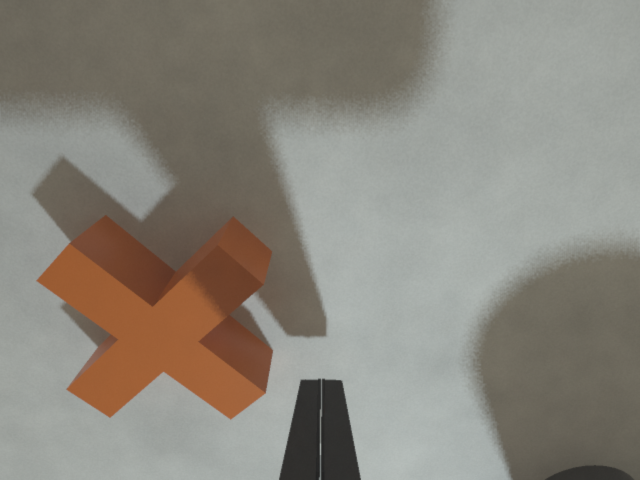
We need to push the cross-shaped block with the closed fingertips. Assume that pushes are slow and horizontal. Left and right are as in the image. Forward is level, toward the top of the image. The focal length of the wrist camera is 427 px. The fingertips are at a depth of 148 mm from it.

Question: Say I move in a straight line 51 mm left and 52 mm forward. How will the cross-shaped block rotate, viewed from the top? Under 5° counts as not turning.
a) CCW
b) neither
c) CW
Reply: a
